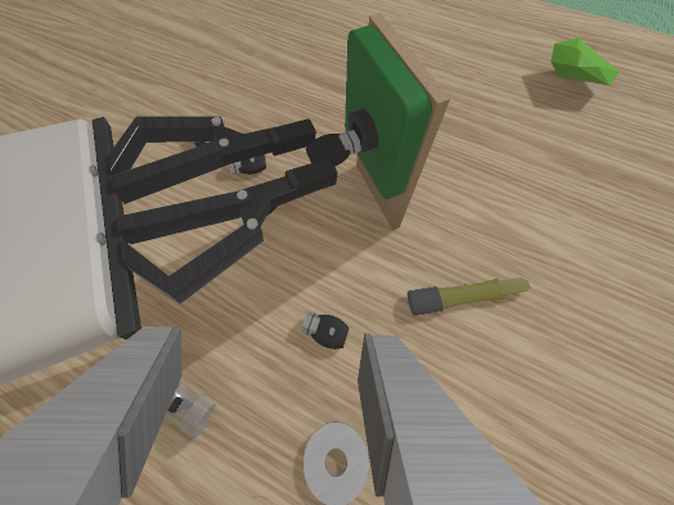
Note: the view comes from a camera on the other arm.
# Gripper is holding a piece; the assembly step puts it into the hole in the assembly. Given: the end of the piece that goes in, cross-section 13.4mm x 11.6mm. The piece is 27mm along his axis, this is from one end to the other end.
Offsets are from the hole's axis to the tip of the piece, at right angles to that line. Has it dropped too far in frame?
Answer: Yes
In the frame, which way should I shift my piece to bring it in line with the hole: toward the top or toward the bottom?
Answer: top
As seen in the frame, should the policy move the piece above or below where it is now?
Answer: Above
